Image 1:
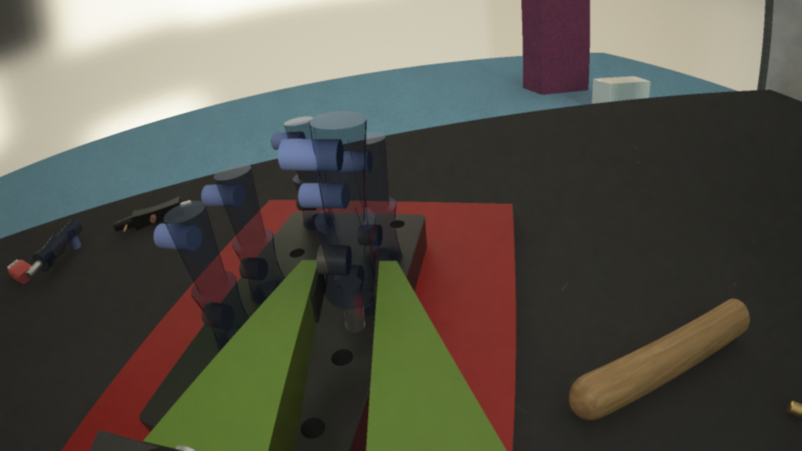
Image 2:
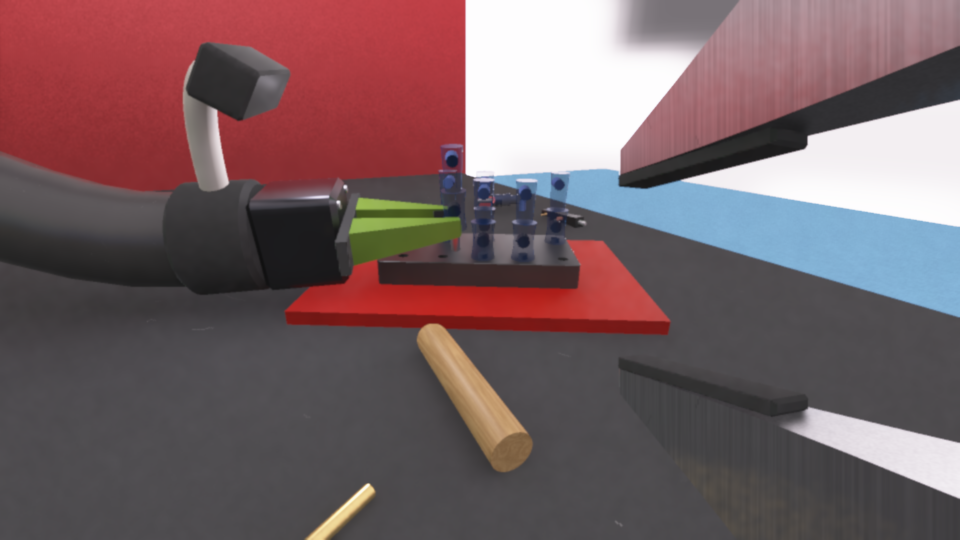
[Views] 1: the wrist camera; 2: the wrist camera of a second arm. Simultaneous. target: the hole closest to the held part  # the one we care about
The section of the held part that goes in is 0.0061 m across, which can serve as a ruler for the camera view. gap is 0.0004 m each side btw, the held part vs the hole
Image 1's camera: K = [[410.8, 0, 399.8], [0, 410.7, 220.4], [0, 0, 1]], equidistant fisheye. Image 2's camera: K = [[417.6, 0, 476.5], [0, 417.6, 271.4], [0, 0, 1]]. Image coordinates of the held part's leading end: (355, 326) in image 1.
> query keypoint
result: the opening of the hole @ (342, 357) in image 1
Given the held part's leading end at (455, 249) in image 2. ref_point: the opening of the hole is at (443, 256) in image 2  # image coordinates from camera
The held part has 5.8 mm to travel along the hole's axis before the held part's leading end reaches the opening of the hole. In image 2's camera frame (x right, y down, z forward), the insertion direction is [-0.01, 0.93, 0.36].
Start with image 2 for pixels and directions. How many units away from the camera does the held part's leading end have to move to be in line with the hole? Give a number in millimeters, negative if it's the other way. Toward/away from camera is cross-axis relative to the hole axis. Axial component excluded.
4
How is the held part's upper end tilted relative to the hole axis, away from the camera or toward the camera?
Toward
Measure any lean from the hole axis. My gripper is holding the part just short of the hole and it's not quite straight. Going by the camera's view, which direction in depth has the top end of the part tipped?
Toward the camera
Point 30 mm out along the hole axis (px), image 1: (321, 283)
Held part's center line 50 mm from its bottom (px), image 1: (342, 183)
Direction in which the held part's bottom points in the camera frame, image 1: [0.00, 0.84, 0.54]
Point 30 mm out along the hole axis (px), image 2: (442, 212)
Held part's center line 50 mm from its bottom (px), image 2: (452, 174)
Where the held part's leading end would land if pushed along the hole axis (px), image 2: (455, 258)
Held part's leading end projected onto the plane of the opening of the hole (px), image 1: (358, 338)
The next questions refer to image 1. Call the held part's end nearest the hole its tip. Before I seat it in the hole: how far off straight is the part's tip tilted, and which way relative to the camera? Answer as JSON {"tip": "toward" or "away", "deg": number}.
{"tip": "away", "deg": 4}
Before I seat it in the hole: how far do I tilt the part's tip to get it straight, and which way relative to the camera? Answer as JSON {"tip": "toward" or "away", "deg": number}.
{"tip": "toward", "deg": 4}
